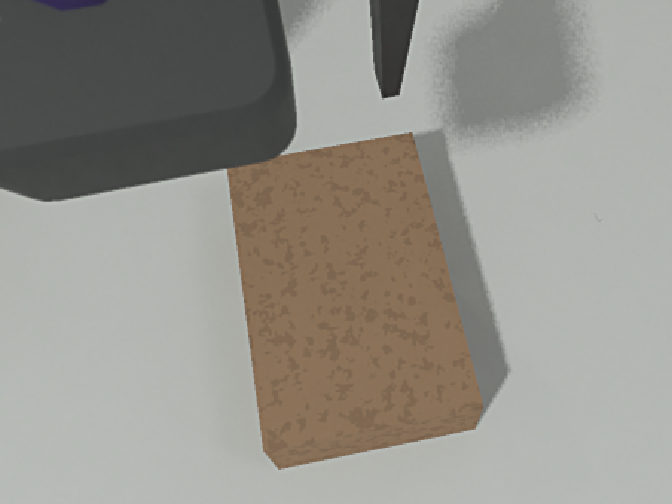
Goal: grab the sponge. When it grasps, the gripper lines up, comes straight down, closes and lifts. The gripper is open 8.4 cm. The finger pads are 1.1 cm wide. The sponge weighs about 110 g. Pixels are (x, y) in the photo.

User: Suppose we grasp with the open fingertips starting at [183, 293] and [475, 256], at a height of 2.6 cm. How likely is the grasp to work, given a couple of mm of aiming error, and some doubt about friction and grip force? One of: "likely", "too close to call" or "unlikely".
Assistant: too close to call
